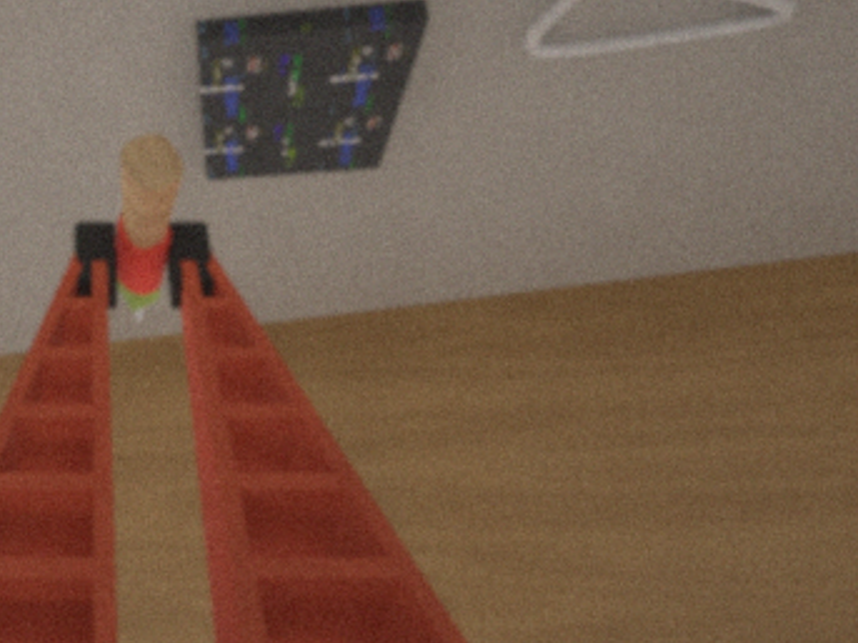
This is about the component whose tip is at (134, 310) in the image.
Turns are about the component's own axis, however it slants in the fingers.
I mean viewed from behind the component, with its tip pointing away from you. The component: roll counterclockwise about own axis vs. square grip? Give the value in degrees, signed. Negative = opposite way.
27
